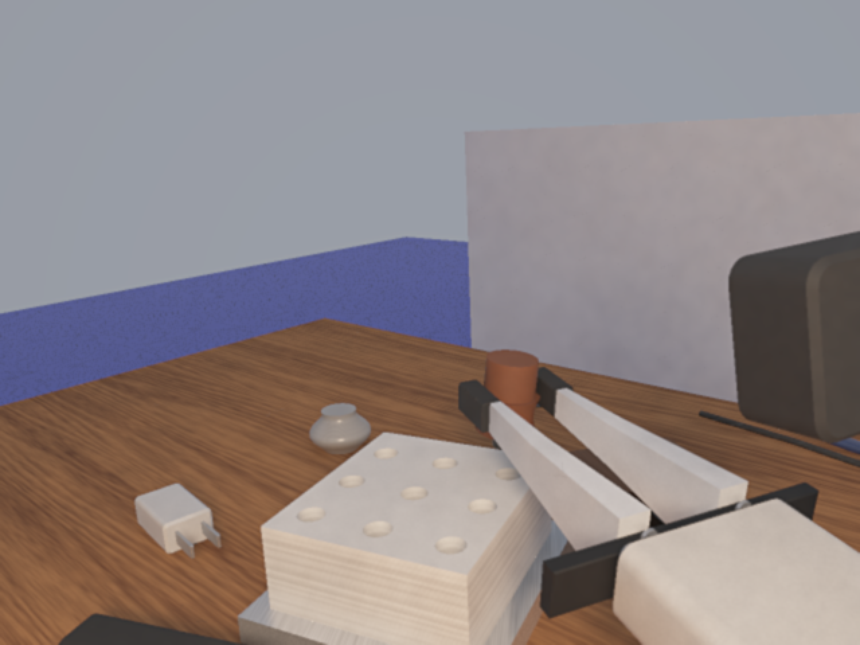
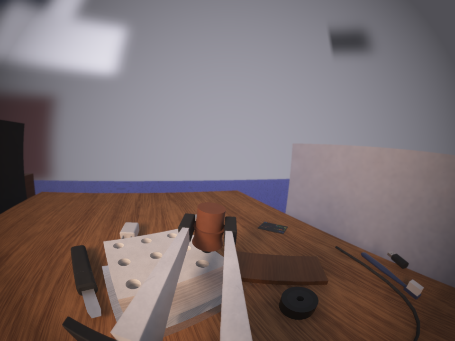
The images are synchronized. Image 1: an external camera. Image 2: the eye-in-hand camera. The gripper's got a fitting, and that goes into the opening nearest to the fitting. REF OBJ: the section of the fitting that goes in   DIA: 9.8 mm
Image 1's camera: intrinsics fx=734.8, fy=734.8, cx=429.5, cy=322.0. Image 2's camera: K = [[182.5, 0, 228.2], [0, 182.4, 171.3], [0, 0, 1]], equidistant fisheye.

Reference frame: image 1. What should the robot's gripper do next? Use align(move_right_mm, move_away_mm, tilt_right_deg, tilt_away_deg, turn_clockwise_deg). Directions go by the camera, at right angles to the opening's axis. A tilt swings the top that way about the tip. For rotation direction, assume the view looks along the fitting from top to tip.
align(1.8, -8.8, -7, 2, 0)

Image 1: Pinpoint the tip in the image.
(503, 445)

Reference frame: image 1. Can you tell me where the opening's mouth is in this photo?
(508, 474)

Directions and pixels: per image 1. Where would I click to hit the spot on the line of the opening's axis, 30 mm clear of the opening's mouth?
(507, 406)

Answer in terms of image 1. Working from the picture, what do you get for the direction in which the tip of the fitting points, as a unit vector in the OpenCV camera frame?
[-0.06, 0.96, 0.28]

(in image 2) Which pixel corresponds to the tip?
(206, 249)

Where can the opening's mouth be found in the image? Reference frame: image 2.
(202, 263)

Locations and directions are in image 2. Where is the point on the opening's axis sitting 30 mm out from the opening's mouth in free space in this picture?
(202, 231)

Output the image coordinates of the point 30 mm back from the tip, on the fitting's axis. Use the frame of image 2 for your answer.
(210, 218)

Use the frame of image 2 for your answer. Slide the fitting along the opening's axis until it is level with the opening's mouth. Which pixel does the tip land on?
(206, 258)

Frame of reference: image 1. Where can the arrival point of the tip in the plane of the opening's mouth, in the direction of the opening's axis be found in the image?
(504, 464)
